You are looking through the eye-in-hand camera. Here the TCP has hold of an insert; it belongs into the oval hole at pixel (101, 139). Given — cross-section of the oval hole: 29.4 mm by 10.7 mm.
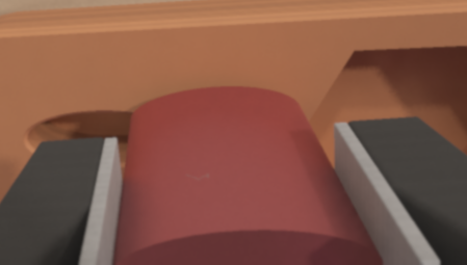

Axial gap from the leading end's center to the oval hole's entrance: 1.6 mm
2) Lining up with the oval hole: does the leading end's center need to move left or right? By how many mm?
18.5 mm left
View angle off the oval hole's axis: 32°
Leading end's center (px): (214, 115)
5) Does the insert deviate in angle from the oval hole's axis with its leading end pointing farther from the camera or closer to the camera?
Farther
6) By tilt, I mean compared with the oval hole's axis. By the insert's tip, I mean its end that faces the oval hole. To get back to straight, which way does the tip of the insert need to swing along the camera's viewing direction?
Toward the camera
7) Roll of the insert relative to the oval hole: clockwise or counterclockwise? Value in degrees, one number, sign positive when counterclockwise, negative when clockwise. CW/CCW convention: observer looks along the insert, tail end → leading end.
0
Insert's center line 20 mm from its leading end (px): (226, 176)
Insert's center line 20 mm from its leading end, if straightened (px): (211, 181)
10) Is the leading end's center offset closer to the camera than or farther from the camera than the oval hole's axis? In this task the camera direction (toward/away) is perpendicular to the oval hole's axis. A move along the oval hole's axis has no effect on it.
Closer
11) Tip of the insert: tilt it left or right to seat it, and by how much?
Right by 5°
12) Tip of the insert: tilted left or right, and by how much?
Left by 5°
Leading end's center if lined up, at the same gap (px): (100, 144)
